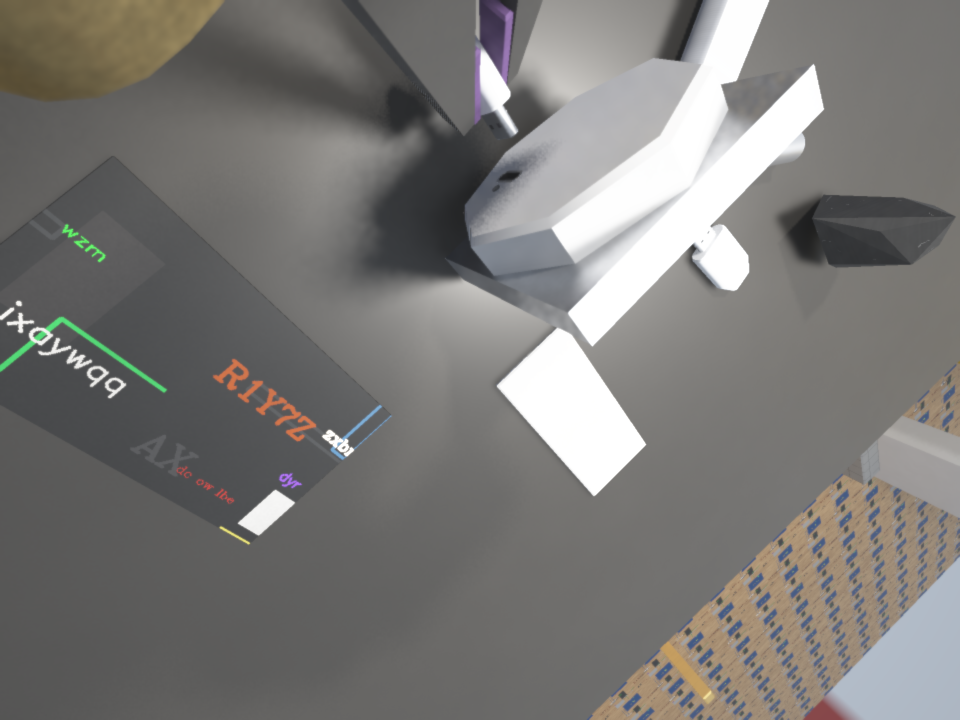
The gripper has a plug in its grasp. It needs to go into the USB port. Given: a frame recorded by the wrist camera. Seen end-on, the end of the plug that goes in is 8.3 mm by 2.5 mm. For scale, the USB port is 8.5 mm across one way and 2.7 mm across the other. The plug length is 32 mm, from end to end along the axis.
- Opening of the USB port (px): (509, 176)
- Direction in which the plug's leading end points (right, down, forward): [0.59, 0.62, 0.52]
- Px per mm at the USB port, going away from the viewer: 1.3
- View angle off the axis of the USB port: 73 deg
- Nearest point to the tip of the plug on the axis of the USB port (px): (491, 149)
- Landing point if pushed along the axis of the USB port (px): (525, 163)
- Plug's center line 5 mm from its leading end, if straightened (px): (494, 115)

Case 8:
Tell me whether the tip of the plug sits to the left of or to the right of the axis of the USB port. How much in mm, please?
Right, 4.5 mm

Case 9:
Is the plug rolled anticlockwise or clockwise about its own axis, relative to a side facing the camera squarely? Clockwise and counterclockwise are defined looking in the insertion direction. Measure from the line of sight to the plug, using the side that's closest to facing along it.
Anticlockwise

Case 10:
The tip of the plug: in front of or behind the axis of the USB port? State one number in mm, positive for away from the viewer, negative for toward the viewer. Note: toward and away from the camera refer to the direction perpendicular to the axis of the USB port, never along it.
0.5
